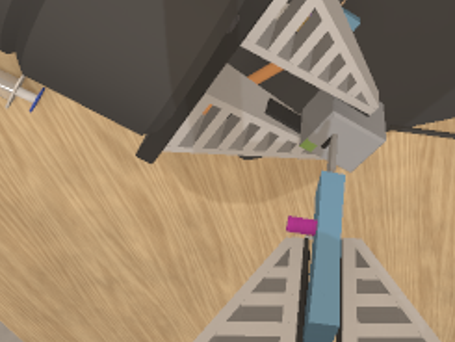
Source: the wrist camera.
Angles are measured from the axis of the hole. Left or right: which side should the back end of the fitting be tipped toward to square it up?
Right

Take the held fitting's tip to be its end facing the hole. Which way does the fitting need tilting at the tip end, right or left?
Left

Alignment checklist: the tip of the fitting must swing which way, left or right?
left

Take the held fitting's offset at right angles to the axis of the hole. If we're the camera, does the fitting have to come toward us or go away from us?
away from us

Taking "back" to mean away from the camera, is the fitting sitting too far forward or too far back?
too far forward

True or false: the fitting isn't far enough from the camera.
True

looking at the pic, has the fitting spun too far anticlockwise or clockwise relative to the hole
anticlockwise

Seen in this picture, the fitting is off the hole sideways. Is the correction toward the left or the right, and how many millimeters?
Toward the left, 1.3 mm

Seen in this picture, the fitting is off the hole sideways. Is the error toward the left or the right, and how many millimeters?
Toward the right, 1.3 mm

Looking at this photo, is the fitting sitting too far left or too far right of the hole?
It's sitting too far right.
